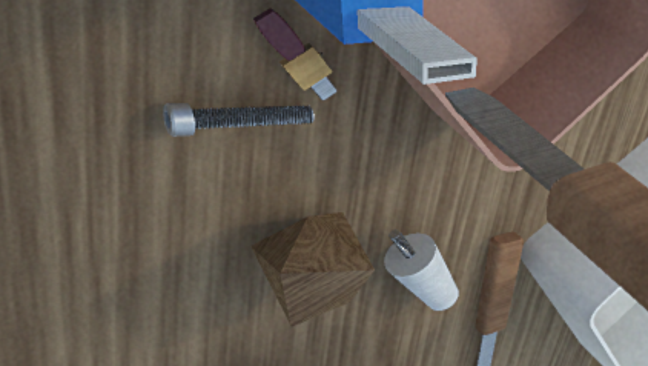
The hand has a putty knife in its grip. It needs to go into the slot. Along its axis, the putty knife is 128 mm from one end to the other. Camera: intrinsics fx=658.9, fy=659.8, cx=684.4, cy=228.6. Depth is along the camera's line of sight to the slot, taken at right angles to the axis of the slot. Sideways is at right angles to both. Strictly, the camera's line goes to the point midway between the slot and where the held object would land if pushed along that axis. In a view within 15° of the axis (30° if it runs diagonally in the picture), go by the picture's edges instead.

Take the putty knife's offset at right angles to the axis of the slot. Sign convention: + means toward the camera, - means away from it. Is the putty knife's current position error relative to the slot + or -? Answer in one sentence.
The error is -.
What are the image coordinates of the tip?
[459, 91]
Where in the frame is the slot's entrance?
[450, 70]
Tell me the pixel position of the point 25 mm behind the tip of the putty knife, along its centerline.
[513, 135]
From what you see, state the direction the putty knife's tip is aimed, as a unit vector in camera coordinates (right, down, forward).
[-0.70, -0.54, 0.48]
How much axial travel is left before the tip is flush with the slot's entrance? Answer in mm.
5.1 mm
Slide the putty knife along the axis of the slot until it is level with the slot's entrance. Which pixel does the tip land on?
[449, 82]
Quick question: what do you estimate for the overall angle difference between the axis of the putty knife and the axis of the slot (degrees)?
0
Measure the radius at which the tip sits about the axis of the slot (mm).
3.6
